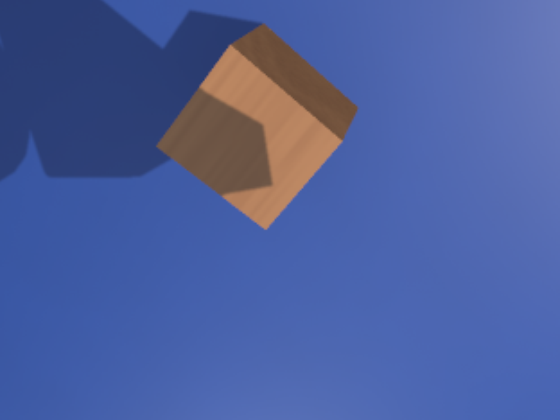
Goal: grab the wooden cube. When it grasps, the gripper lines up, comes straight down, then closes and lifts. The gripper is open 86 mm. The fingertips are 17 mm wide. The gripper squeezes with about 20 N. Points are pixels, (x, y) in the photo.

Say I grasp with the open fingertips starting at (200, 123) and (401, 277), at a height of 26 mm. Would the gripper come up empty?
Yes
